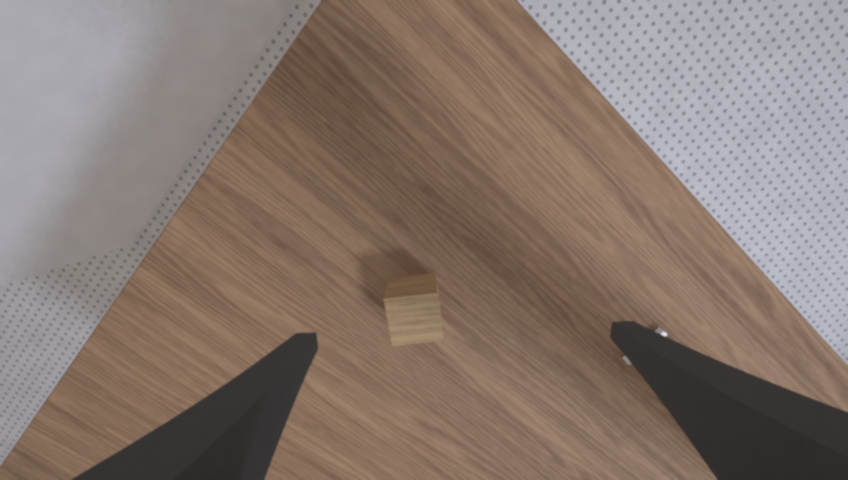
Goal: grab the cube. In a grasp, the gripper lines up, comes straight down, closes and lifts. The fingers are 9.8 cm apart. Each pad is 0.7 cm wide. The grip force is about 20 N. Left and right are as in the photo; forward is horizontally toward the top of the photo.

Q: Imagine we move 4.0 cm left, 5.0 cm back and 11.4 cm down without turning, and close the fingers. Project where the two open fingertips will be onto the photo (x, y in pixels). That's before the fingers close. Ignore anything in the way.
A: (319, 311) and (455, 306)

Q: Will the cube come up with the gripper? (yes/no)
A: yes
